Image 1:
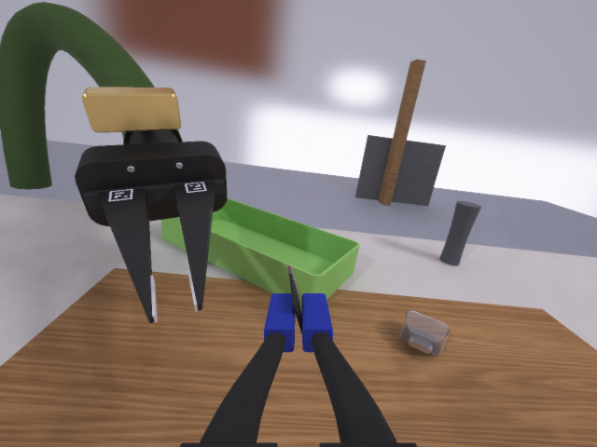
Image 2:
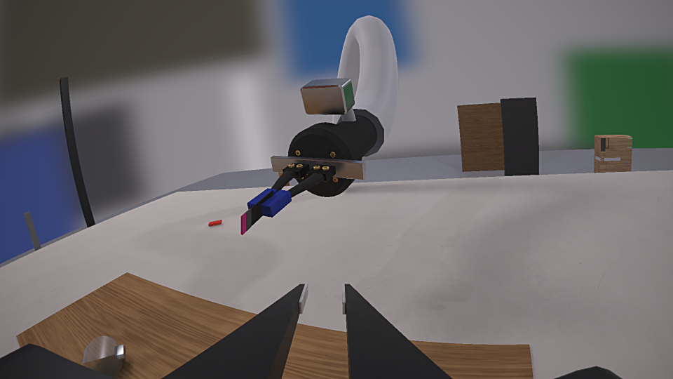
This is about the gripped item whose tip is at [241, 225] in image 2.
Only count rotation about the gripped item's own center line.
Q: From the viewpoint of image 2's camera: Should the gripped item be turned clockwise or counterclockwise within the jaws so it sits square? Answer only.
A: counterclockwise
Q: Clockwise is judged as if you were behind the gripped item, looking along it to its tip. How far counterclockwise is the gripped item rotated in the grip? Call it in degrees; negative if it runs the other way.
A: 16
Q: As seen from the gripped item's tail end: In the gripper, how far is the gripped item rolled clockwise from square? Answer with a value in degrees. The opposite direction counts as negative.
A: -16
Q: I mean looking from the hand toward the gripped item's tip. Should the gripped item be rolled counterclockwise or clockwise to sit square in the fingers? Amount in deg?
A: clockwise, 16°
